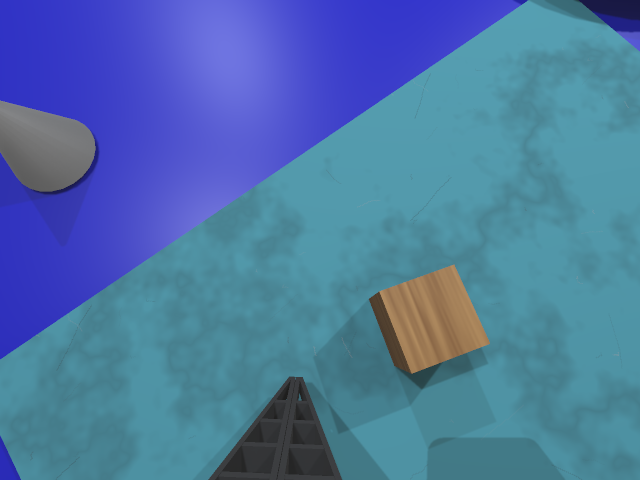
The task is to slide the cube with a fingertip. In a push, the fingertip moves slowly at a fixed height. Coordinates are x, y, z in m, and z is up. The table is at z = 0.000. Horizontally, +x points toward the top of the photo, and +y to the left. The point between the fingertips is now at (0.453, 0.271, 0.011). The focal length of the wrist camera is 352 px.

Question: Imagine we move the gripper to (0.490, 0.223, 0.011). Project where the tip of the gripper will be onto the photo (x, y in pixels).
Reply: (404, 293)

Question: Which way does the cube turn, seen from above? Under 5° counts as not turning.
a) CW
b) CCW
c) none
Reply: a
